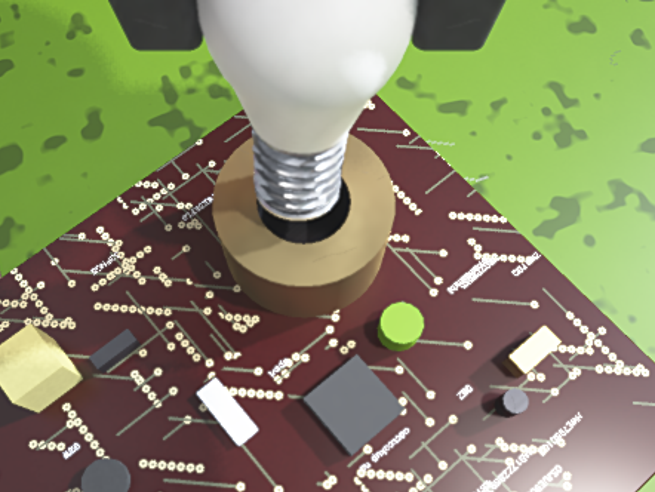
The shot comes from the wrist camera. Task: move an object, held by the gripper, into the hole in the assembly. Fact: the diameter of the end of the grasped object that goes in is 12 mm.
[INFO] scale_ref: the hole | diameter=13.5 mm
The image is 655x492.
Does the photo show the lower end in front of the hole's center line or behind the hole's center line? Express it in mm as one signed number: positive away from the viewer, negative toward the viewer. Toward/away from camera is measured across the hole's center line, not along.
0

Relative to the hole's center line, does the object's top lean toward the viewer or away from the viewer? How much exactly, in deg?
13° away

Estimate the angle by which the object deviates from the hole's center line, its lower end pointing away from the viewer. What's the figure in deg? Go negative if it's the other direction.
-13

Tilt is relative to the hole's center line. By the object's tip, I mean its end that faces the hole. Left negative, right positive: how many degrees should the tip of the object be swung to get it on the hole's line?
4°

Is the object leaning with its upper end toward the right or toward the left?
Its upper end is leaning toward the right.

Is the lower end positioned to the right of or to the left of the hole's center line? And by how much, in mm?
1 mm left

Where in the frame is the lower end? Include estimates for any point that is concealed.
x=296, y=190

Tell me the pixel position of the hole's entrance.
x=303, y=201

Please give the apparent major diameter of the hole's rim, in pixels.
94

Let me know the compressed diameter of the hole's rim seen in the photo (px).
84

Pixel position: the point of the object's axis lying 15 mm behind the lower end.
x=302, y=96

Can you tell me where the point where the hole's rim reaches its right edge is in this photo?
x=350, y=200

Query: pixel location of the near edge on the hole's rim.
x=304, y=244

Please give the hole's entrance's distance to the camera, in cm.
8.5 cm

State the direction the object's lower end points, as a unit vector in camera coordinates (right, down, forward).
[-0.06, 0.47, 0.88]

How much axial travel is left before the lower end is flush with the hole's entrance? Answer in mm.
2 mm

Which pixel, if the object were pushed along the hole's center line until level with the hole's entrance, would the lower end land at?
x=296, y=199

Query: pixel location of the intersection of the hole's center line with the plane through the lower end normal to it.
x=303, y=192
